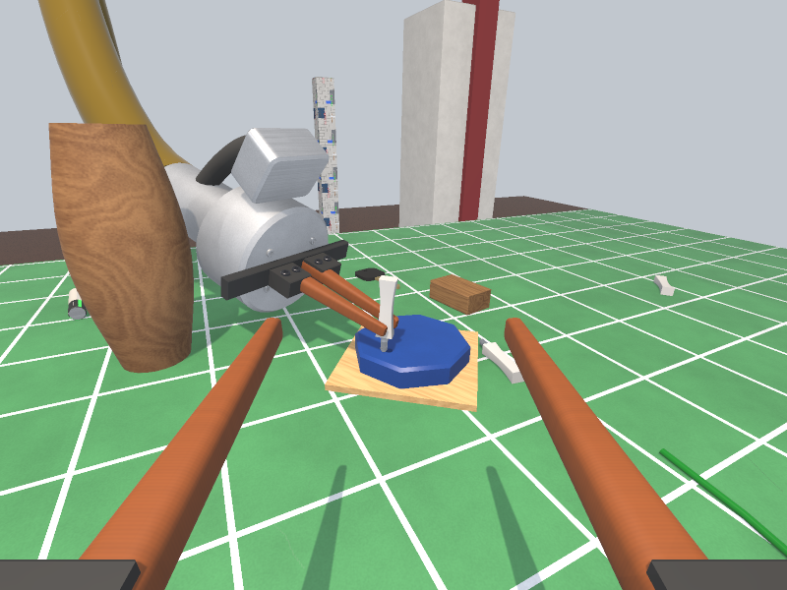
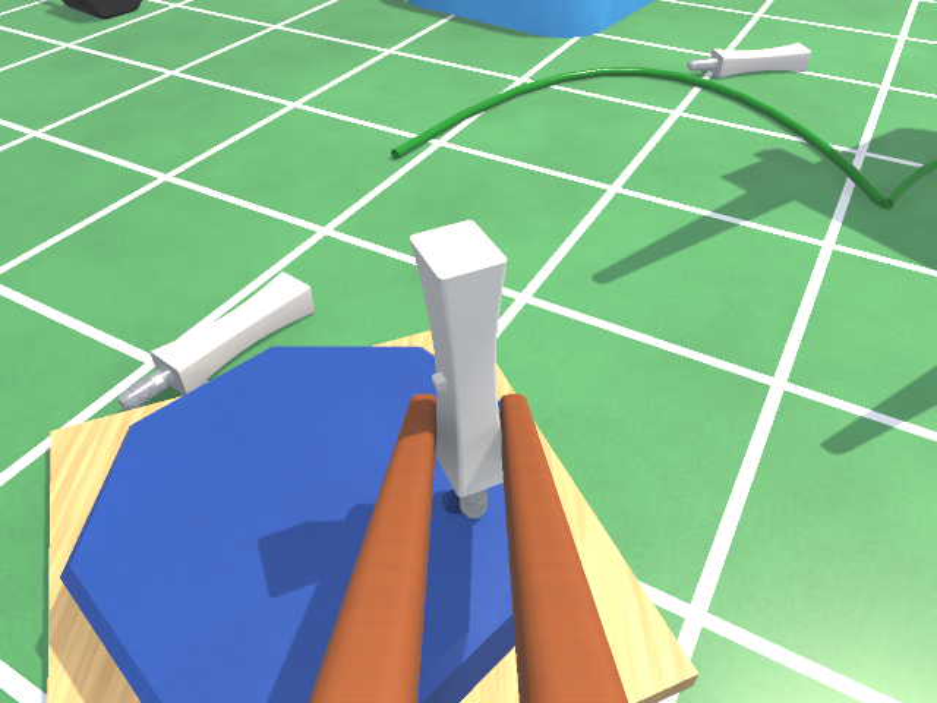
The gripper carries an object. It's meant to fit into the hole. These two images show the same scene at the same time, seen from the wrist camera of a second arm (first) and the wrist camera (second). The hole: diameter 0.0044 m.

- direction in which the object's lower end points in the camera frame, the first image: [-0.07, 0.93, 0.37]
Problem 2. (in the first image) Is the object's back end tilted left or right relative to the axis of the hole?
right
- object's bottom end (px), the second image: (474, 511)
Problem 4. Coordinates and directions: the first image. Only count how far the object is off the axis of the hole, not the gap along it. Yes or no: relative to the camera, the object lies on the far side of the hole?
No
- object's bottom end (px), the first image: (383, 351)
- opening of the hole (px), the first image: (388, 350)
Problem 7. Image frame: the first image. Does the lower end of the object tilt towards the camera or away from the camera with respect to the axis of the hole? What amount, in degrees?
towards, 1 degree
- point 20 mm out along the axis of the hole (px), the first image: (389, 318)
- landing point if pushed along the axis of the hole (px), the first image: (383, 351)
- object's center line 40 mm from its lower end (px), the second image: (458, 273)
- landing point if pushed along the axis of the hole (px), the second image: (474, 512)
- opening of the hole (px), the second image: (456, 501)
